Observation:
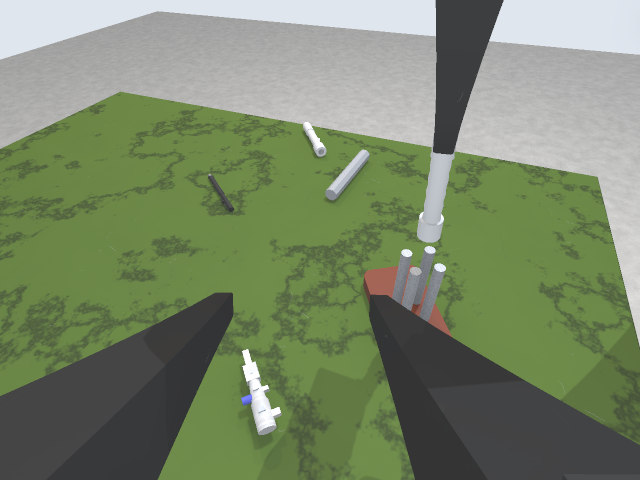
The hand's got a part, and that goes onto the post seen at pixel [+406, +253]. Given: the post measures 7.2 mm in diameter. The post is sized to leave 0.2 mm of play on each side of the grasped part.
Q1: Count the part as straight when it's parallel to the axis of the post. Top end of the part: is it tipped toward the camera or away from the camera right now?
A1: toward
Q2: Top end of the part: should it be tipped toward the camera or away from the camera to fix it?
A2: away
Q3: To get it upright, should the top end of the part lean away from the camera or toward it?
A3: away
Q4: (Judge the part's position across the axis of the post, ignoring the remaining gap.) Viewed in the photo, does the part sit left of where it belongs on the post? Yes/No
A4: No
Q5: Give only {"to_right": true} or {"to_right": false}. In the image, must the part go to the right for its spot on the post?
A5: {"to_right": false}
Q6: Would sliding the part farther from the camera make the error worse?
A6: No
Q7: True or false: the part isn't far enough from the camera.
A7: True
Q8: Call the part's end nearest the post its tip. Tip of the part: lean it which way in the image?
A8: Left
